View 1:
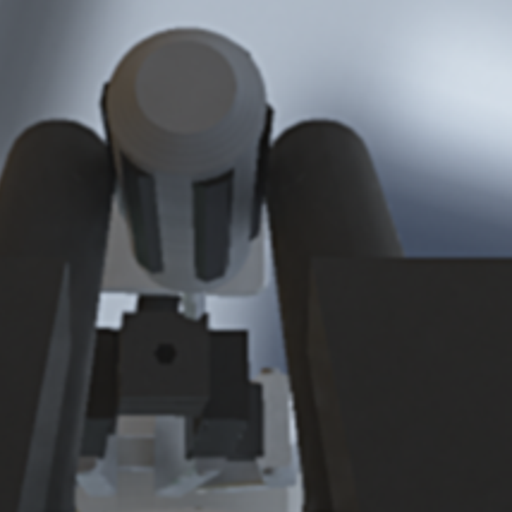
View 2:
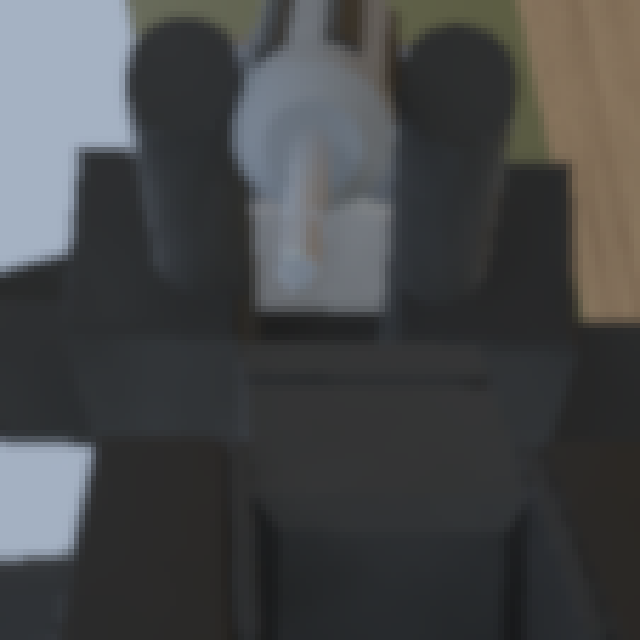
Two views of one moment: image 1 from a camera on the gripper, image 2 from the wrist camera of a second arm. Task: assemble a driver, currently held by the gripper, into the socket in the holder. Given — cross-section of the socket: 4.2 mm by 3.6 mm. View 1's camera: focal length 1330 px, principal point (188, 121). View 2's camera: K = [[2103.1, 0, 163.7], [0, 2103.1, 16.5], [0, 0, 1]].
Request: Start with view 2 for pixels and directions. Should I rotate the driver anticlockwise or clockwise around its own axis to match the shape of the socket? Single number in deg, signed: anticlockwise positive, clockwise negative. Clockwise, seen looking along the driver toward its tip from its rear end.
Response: +18

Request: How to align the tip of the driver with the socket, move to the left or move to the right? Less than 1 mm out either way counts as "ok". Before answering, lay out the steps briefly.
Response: Tip at (298, 271), socket at (356, 448)
Gap along the axis ≈ 34.4 mm
Pushed straight in, it lands at (323, 446)
Its miss has a component of 32.3 px to the left
Scale that way ≈ 14.99 px/mm
Offset = 32.3 / 14.99 = 2.2 mm
So: Right

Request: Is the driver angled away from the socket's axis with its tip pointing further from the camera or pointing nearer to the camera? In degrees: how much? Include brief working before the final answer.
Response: Tip at (298, 271)
50 mm back along its center line: (318, 95)
If it were straight, that would be at (275, 111)
The difference has a component of 9.4 px nearer to the camera
At about 9.13 px/mm, that's 9.4 / 9.13 = 1.0 mm
Its rear end leans asin(1.0 / 50) = 1° that way, so its tip points further from the camera
So: Further, 1°

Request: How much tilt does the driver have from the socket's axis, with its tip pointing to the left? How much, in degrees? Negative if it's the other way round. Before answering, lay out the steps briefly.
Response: Tip at (298, 271)
50 mm back along its center line: (318, 95)
If it were straight, that would be at (275, 111)
The difference has a component of 44.3 px to the right
At about 9.47 px/mm, that's 44.3 / 9.47 = 4.7 mm
Its rear end leans asin(4.7 / 50) = 5° that way, so its tip points to the left
So: +5
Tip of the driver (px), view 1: (193, 308)
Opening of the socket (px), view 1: (165, 353)
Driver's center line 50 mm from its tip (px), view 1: (189, 194)
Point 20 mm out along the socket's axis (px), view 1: (173, 329)
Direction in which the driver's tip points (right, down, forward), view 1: [0.01, 0.39, 0.92]
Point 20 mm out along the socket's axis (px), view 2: (336, 337)
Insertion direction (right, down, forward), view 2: [-0.01, 0.22, -0.98]
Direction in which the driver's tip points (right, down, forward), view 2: [-0.10, 0.25, -0.96]
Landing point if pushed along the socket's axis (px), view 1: (178, 352)

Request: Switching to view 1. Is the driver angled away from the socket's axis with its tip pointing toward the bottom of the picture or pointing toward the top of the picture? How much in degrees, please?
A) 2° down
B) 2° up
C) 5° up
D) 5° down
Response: A

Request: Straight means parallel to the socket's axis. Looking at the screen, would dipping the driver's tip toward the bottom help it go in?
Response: No
